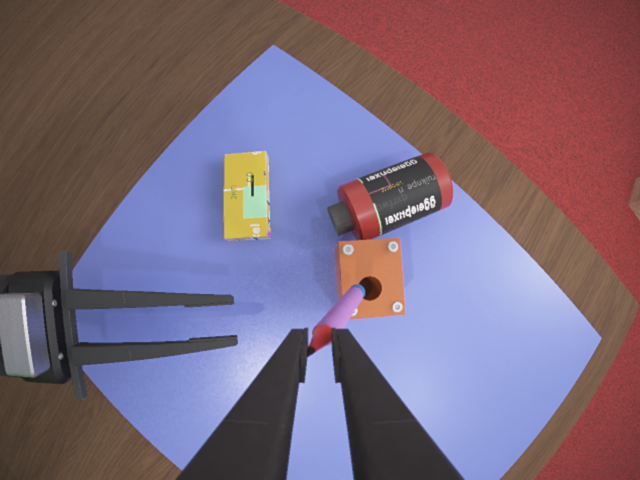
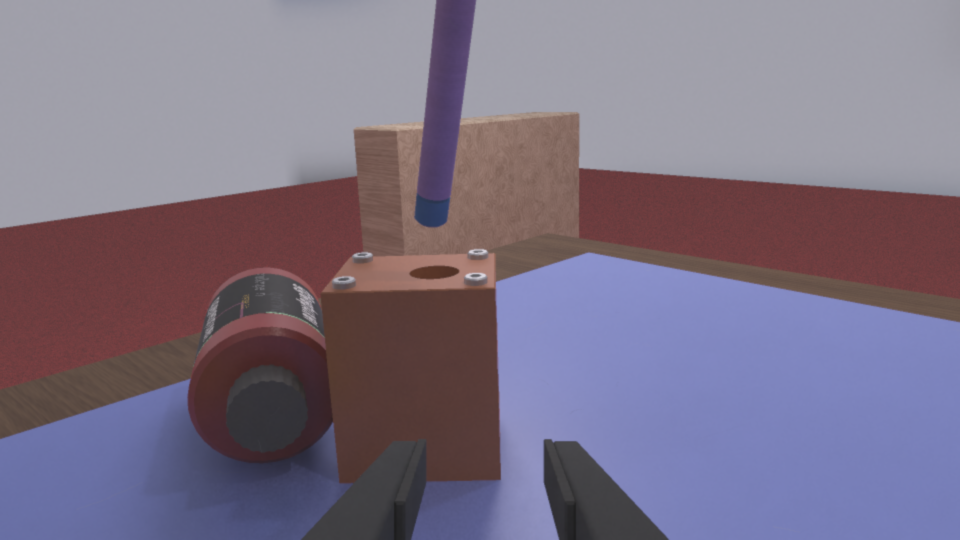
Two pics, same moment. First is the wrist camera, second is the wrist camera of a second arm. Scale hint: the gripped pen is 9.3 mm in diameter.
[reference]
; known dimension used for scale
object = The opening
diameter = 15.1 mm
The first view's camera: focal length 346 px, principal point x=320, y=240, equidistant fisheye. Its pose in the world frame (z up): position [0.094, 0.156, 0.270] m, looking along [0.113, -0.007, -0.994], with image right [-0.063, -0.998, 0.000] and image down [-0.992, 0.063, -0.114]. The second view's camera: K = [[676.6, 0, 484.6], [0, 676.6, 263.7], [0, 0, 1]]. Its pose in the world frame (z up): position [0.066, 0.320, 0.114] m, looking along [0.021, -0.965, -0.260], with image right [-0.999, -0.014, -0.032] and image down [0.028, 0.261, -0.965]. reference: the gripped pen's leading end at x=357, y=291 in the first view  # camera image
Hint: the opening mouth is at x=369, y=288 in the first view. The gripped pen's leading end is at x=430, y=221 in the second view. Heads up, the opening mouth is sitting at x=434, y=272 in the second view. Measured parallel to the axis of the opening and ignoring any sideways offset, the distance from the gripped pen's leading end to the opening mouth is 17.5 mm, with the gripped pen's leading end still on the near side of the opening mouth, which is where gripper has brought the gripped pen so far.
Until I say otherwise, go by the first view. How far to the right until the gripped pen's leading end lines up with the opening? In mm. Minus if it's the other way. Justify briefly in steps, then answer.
Leading end at x=357, y=291, opening at x=369, y=288
Gap along the axis ≈ 17.5 mm
Pushed straight in, it lands at x=354, y=290
Its miss has a component of 15.9 px to the left
Scale that way ≈ 1.63 px/mm
Offset = 15.9 / 1.63 = 9.8 mm
=> 9.8
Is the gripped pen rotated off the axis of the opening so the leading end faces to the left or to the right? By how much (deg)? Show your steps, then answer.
Leading end at x=357, y=291
50 mm back along its center line: x=336, y=319
If it were straight, that would be at x=369, y=295
The difference has a component of 33.1 px to the left
At about 2.39 px/mm, that's 33.1 / 2.39 = 13.8 mm
Its back end leans asin(13.8 / 50) = 16° that way, so its leading end points to the right
=> 16° right
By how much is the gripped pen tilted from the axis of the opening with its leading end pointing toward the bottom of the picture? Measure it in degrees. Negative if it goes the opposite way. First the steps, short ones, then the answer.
Leading end at x=357, y=291
50 mm back along its center line: x=336, y=319
If it were straight, that would be at x=369, y=295
The difference has a component of 23.3 px toward the bottom of the picture
At about 2.38 px/mm, that's 23.3 / 2.38 = 9.8 mm
Its back end leans asin(9.8 / 50) = 11° that way, so its leading end points toward the top of the picture
=> -11
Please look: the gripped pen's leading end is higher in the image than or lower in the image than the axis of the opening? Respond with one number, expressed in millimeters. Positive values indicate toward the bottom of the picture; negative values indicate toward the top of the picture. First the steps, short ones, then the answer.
Leading end at x=357, y=291, opening at x=369, y=288
Gap along the axis ≈ 17.5 mm
Pushed straight in, it lands at x=354, y=290
Its miss has a component of 2.1 px toward the bottom of the picture
Scale that way ≈ 1.64 px/mm
Offset = 2.1 / 1.64 = 1.3 mm
=> 1.3
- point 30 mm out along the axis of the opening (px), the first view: x=378, y=289
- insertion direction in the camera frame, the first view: [0.00, 0.11, 0.99]
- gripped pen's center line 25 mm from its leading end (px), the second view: x=440, y=137
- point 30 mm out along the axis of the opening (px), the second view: x=429, y=171
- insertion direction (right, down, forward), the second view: [0.03, 0.96, 0.26]
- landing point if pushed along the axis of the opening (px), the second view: x=433, y=281
